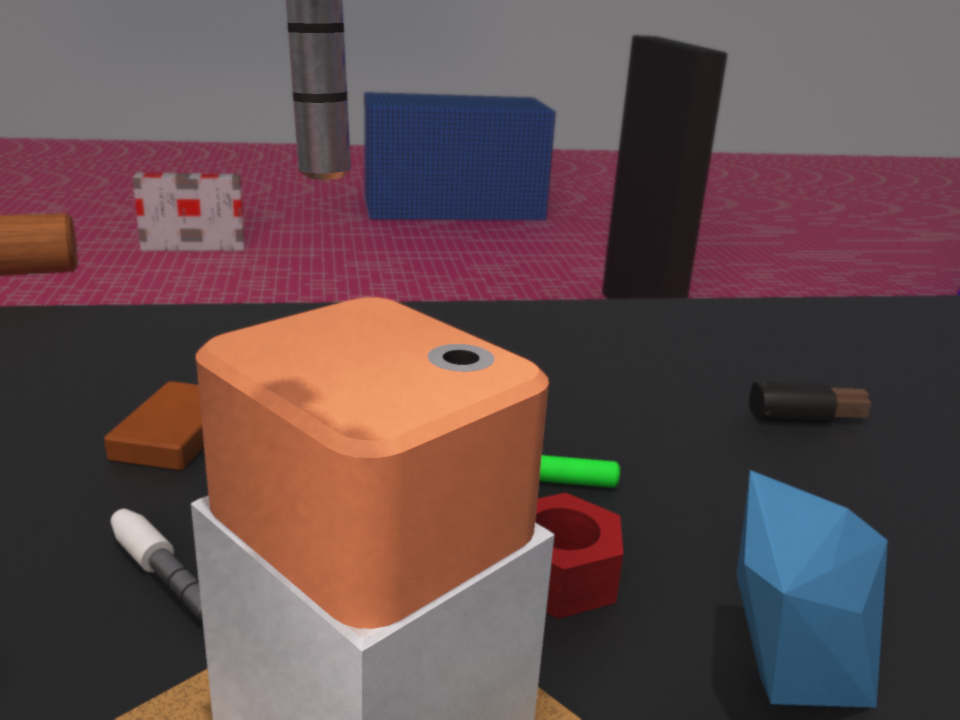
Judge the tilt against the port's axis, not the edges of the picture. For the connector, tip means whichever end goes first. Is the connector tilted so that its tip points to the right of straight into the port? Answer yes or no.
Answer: yes
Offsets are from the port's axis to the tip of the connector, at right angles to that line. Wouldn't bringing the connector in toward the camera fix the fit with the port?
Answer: No
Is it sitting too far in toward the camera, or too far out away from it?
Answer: Too far in toward the camera
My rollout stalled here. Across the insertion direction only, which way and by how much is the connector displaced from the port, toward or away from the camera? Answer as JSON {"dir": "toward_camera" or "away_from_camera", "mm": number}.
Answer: {"dir": "toward_camera", "mm": 33.4}
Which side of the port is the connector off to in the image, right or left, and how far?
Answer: Left, 20.1 mm
